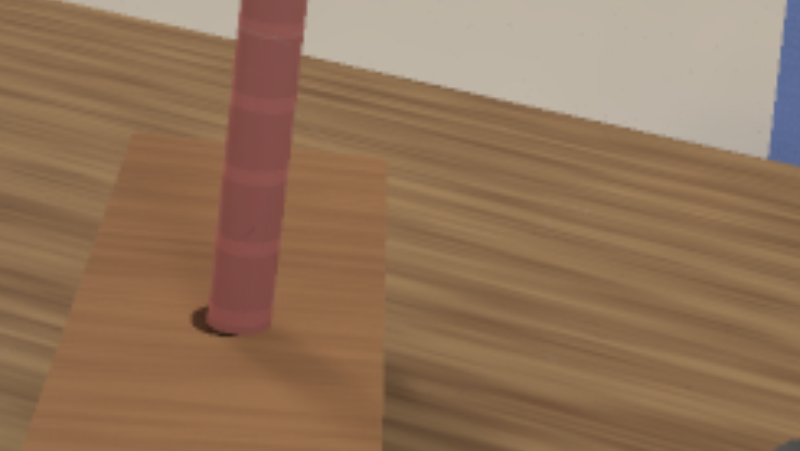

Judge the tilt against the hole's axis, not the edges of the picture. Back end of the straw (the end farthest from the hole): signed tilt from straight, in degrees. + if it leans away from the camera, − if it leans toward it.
5°

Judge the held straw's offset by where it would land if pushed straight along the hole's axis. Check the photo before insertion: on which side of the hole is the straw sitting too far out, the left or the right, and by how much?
The right, 2.0 mm

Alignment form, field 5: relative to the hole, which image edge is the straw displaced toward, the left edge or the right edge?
Right edge
